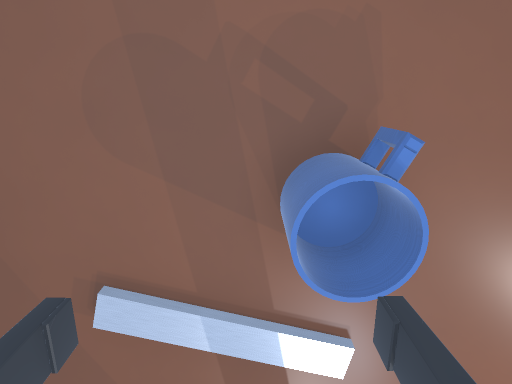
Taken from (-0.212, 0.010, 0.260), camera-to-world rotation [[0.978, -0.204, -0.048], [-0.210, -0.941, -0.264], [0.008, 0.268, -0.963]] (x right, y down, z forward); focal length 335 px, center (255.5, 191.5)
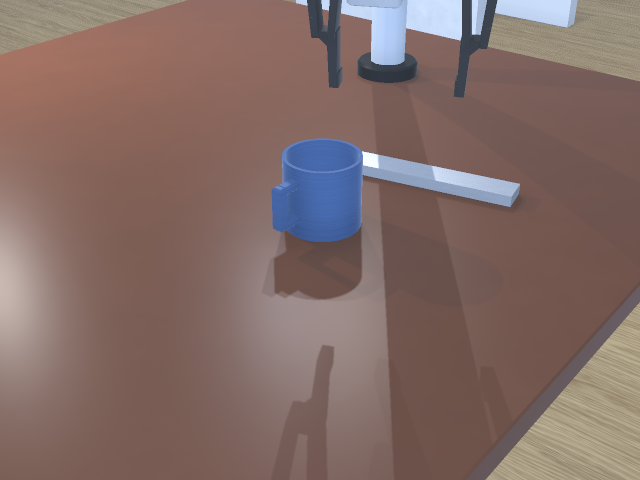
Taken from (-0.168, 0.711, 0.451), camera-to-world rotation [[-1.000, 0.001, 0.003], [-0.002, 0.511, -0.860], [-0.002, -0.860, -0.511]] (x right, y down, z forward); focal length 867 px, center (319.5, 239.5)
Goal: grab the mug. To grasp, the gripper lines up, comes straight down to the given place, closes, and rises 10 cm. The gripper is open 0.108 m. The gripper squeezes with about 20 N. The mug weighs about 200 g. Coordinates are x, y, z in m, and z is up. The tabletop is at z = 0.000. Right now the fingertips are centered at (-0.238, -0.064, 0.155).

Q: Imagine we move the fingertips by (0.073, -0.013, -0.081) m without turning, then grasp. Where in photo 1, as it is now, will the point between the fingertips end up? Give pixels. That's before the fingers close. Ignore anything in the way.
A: (360, 228)

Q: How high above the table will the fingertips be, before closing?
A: 0.074 m

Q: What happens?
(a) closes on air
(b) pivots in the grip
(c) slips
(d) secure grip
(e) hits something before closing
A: d
